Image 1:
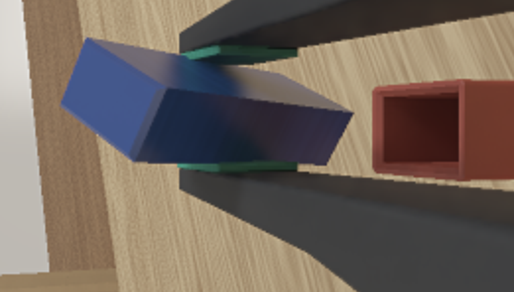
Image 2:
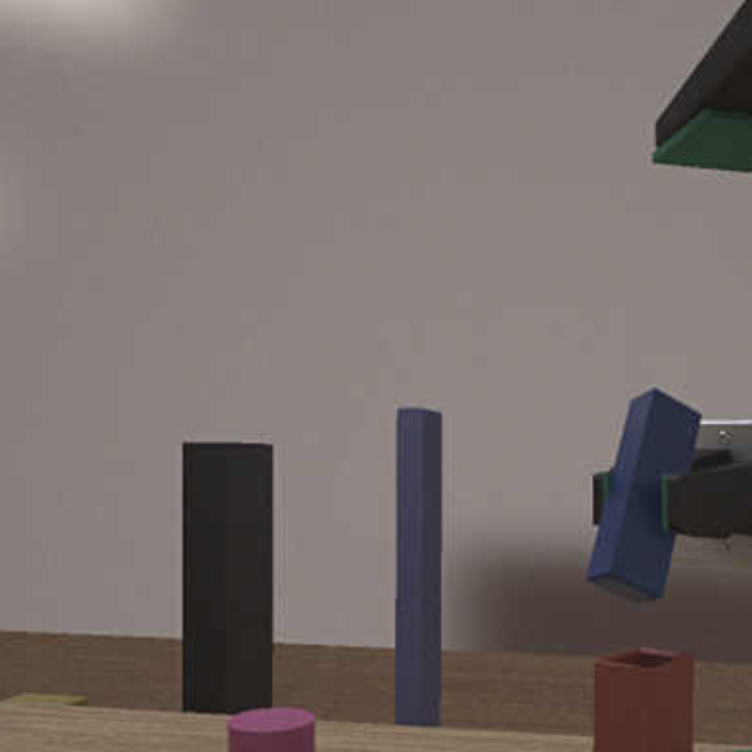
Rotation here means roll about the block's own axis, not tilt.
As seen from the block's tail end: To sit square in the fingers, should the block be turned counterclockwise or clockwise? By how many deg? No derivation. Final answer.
counterclockwise, 27.9 degrees
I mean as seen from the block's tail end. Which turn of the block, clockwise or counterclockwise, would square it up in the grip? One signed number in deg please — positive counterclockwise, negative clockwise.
27.9
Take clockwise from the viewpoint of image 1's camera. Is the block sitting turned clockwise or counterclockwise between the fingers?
clockwise
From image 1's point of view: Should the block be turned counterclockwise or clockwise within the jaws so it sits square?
counterclockwise
